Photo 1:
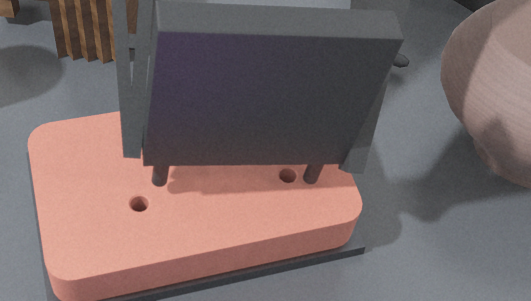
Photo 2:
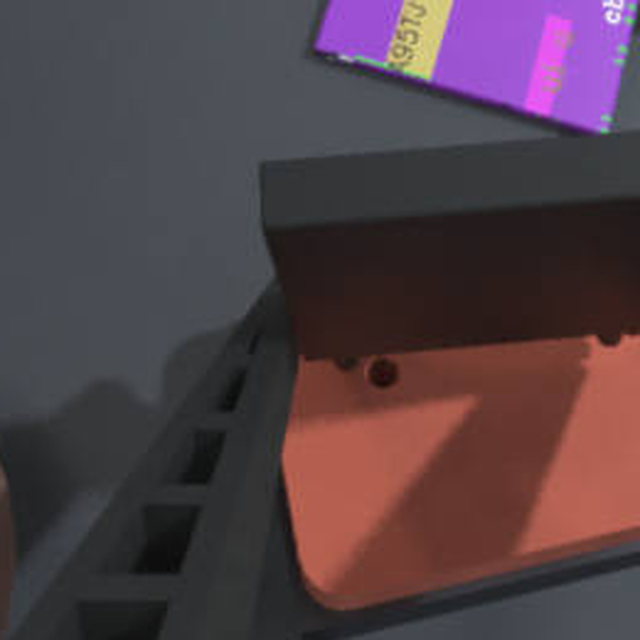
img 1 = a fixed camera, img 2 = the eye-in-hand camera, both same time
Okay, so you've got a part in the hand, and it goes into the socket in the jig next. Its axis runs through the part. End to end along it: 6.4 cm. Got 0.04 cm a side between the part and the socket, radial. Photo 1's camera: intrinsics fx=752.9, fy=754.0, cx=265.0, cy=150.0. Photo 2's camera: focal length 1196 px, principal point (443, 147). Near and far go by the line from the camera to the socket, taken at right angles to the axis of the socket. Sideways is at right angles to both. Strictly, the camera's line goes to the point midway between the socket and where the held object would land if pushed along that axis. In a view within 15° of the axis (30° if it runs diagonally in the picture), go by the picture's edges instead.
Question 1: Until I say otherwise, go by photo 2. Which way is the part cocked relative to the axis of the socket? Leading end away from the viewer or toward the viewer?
Away
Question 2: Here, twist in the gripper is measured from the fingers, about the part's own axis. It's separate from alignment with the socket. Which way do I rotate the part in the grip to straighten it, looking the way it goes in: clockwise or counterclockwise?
clockwise
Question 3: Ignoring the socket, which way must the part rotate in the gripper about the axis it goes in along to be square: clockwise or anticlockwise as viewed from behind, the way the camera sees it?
clockwise
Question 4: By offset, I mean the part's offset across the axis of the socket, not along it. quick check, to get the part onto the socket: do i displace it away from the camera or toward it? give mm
away from the camera, 3 mm
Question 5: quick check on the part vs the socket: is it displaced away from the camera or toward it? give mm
toward the camera, 3 mm
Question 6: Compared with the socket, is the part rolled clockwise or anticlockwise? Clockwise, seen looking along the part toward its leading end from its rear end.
Clockwise
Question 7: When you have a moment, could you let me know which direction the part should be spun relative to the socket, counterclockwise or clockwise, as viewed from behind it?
Counterclockwise
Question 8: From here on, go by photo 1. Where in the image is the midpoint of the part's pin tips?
(236, 180)
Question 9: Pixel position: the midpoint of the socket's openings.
(215, 188)
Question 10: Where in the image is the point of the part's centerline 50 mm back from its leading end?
(271, 61)
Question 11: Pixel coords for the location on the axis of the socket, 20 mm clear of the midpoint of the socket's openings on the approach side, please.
(219, 148)
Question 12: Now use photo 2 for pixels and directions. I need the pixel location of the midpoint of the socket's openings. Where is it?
(510, 346)
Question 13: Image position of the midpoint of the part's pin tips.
(478, 347)
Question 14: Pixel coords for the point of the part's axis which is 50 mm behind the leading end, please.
(488, 222)
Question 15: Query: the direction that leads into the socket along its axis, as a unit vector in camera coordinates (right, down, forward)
[-0.09, 0.48, 0.87]
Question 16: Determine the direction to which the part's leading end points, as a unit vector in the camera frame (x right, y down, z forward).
[0.00, 0.47, 0.88]
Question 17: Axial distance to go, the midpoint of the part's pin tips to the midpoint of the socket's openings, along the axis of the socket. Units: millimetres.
2 mm
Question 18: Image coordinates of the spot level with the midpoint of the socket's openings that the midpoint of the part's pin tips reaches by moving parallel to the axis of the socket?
(476, 352)
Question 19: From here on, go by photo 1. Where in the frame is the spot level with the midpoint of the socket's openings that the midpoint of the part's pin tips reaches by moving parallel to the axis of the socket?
(235, 185)
